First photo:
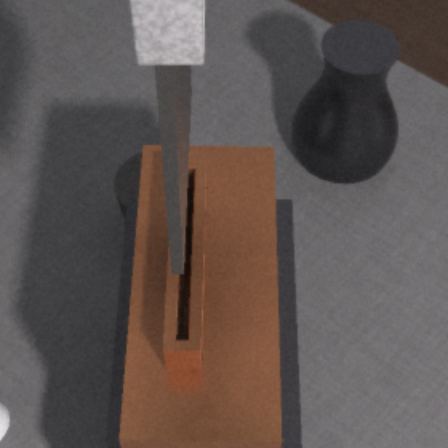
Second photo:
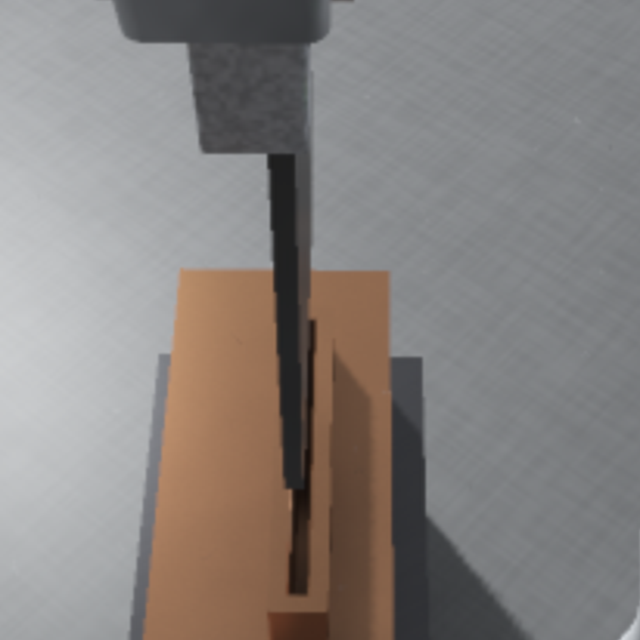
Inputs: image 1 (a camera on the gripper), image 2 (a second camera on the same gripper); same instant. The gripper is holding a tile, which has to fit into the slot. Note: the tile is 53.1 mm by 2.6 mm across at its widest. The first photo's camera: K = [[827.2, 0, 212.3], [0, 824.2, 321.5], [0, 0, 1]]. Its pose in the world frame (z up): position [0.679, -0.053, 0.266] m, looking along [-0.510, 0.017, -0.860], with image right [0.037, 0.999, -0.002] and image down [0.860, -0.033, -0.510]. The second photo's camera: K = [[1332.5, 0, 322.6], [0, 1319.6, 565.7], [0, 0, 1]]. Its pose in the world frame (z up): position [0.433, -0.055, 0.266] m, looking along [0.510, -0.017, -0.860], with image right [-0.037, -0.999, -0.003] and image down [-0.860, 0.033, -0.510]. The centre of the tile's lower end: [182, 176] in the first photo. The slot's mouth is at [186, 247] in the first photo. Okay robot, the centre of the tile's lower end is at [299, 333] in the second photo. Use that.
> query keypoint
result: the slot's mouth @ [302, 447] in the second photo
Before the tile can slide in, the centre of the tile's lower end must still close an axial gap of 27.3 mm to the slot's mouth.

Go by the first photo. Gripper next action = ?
It's lined up and straight, so slide it straight in.
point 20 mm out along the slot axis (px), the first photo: [183, 197]
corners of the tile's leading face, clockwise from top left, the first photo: [181, 92], [191, 92], [183, 274], [171, 274]
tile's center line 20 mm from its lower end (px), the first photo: [179, 112]
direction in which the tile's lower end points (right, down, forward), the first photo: [0.00, 0.51, 0.86]
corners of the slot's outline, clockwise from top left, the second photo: [298, 318], [315, 319], [307, 594], [288, 594]
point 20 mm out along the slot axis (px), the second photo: [300, 367]
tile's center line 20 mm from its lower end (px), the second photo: [296, 230]
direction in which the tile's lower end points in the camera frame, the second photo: [0.00, 0.51, 0.86]
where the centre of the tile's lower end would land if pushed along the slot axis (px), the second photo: [302, 447]
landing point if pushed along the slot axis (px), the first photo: [186, 247]
